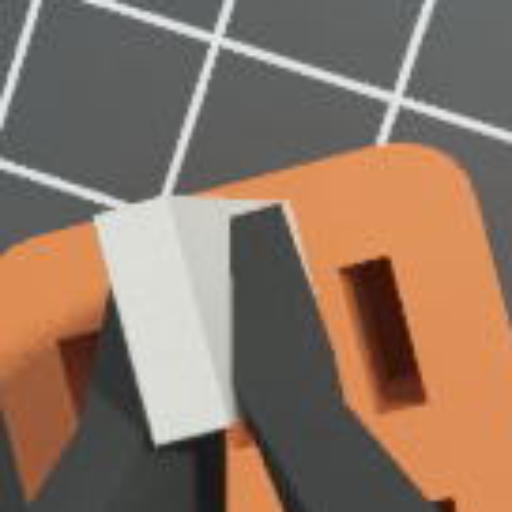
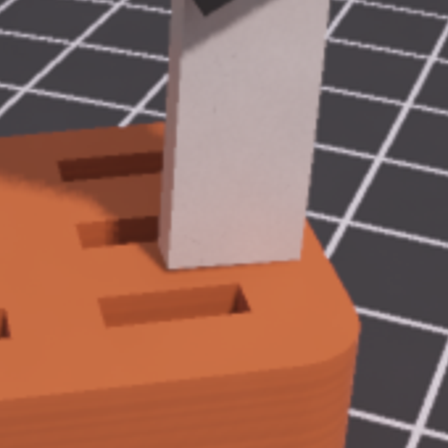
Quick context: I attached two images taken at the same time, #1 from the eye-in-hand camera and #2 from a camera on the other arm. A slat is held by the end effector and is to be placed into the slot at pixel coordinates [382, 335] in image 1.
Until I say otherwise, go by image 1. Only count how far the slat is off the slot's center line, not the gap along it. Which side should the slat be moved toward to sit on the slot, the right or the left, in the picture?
right

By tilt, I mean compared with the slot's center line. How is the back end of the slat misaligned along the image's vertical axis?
Tilted up

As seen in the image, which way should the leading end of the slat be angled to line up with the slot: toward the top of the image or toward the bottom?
top

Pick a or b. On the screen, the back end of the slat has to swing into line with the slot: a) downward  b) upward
a

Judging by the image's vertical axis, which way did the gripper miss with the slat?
Up

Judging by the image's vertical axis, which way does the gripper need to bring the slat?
Down
